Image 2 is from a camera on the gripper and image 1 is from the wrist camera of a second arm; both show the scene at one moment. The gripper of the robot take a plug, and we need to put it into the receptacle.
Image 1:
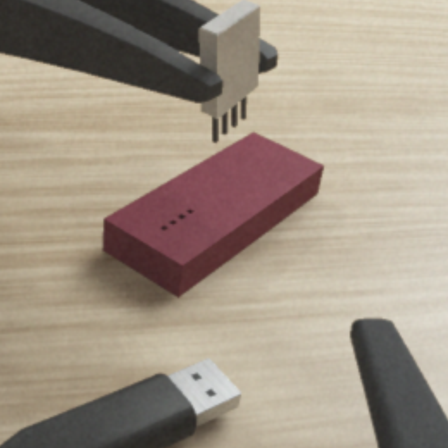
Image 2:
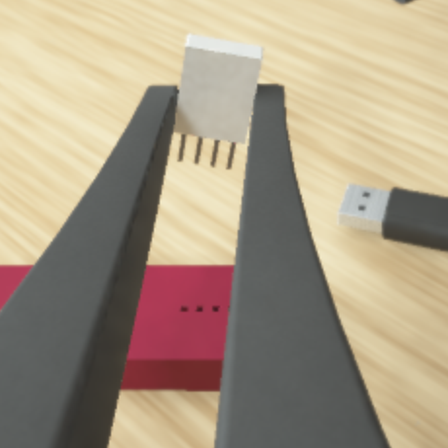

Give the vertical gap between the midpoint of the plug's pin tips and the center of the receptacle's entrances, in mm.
31 mm

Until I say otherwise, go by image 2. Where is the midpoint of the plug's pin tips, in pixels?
[204, 164]

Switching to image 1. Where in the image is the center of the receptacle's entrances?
[177, 219]

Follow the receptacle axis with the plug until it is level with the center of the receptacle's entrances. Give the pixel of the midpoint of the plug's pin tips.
[213, 239]

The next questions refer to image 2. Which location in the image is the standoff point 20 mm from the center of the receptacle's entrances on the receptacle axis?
[201, 242]

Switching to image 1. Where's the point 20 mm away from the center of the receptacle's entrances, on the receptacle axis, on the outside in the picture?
[185, 152]

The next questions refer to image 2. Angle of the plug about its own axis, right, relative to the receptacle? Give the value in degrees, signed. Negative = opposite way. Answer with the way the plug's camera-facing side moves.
0

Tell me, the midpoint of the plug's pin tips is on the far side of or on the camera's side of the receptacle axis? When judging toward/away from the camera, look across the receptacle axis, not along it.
Far side

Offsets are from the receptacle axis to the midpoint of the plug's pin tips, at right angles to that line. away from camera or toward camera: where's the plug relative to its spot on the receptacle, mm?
away from camera, 11 mm

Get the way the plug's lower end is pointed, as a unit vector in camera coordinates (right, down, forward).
[-0.19, 0.85, 0.49]

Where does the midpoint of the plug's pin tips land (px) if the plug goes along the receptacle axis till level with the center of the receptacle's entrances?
[214, 268]

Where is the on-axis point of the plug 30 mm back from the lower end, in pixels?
[225, 45]

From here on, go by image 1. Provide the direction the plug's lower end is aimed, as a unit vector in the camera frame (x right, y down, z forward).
[0.07, 0.69, 0.72]

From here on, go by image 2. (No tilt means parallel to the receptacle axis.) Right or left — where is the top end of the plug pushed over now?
It is pushed over to the right.

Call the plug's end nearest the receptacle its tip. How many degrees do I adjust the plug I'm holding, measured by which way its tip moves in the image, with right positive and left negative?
12°

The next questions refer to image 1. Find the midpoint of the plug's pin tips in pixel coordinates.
[229, 129]

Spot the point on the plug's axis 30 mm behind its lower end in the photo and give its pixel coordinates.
[230, 15]

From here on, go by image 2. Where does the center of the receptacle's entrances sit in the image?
[208, 308]

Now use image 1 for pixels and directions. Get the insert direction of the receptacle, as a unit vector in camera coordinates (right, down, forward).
[-0.06, 0.80, 0.60]

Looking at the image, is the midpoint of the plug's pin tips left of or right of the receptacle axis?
Right

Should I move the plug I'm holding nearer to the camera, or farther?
I should move it farther.

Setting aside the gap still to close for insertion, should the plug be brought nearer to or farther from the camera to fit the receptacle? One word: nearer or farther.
farther
